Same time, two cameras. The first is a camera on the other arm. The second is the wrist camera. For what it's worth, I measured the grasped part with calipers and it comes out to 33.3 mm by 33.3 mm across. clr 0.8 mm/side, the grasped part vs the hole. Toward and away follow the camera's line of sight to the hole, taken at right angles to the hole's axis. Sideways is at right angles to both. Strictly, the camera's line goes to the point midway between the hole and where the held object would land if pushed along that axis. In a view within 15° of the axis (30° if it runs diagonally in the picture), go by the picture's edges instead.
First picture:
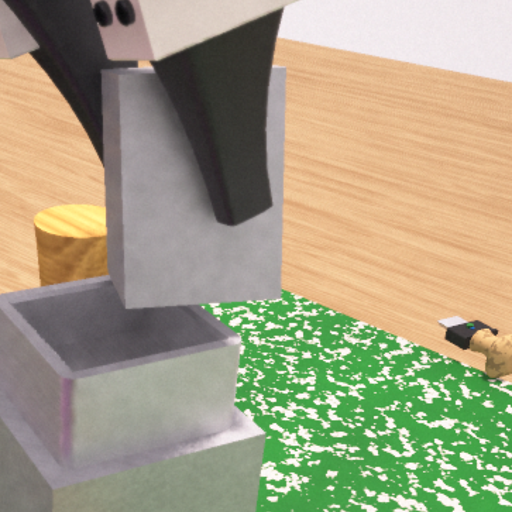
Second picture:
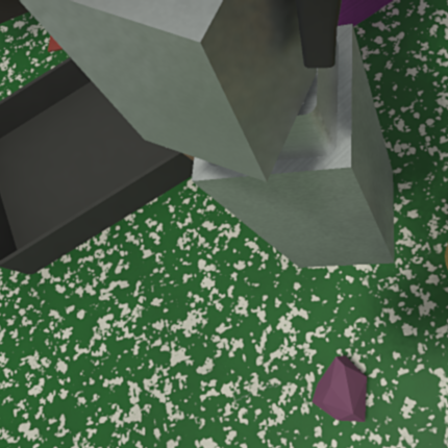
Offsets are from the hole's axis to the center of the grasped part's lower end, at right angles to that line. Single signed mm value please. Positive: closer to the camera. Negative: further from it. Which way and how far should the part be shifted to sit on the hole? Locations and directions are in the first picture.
10.1
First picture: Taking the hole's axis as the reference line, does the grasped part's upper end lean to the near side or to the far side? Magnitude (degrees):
10 degrees to the far side
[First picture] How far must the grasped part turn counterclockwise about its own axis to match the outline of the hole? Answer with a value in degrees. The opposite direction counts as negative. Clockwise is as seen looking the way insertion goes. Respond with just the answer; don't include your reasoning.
20
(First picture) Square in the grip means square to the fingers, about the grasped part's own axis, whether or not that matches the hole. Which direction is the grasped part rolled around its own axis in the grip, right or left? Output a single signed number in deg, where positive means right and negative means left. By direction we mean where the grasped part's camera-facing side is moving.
-20
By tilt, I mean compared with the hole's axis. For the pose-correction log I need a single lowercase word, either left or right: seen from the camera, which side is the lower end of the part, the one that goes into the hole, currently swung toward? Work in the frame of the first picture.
right
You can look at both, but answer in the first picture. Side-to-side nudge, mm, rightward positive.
-16.4 mm
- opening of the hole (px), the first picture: (113, 317)
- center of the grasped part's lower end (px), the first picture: (188, 284)
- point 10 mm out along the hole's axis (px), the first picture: (114, 276)
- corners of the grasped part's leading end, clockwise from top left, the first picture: (107, 271), (242, 263), (280, 299), (125, 308)
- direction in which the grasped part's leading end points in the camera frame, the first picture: [0.04, 0.95, 0.30]
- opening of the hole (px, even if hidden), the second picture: (244, 54)
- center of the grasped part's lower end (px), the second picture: (232, 105)
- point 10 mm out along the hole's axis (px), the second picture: (227, 27)
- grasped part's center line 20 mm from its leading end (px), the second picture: (207, 50)
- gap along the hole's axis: 4.6 mm
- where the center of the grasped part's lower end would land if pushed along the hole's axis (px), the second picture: (240, 115)
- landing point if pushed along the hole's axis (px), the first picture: (186, 302)
